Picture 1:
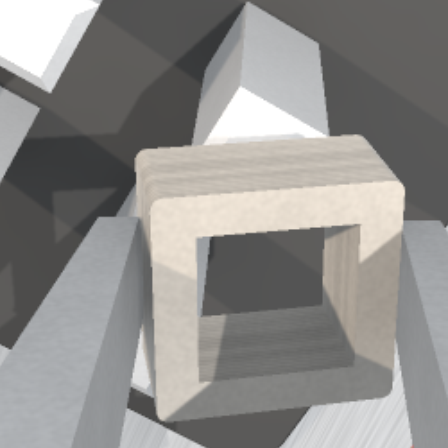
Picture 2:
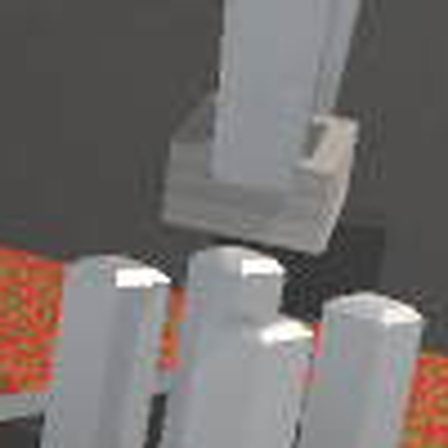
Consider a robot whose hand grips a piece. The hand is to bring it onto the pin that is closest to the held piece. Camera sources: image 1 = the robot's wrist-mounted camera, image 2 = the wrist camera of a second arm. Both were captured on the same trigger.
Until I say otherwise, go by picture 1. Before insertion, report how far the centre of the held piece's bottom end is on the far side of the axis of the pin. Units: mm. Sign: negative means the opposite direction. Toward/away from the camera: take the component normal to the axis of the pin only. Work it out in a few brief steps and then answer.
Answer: Picture 1: leading end at [252, 247], pin at [257, 159]
Picture 2: leading end at [256, 209], pin at [260, 316]
Let g be the gap along the axis, d the offset away from picture 1's camera, and s the offset to the right in picture 1
s ≈ -0.2 mm
In picture 1 it looks 10.0 mm out along the axis: 0.38 g + 0.92 d = 10.0
In picture 2 it looks 17.0 mm out along the axis: 0.97 g + 0.04 d - 0.24 s = 17.0
Solving: g = 17.3 mm, d = 3.7 mm
=> 3.7

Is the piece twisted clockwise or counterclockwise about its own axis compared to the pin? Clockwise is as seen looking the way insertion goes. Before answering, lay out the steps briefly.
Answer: Across its leading end, its midline runs from [138, 256] to [361, 237]
Matched to the pin, that would run from [153, 201] to [344, 289]
So it's rolled about 31° counterclockwise
=> Counterclockwise
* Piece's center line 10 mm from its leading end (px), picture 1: [270, 287]
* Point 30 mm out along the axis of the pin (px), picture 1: [253, 271]
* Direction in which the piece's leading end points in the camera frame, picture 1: [-0.20, -0.40, 0.90]
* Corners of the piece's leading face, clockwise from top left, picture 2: [198, 167], [346, 197], [321, 256], [159, 222]
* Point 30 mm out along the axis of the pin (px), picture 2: [291, 137]
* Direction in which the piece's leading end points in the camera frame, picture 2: [-0.10, 0.87, 0.48]
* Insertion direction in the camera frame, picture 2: [-0.15, 0.95, 0.28]
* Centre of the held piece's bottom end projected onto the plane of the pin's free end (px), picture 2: [239, 311]
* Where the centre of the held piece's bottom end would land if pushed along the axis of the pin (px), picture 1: [254, 185]

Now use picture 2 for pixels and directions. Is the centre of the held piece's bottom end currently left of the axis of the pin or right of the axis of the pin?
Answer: Left

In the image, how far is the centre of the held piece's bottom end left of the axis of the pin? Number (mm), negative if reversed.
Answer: 3.5
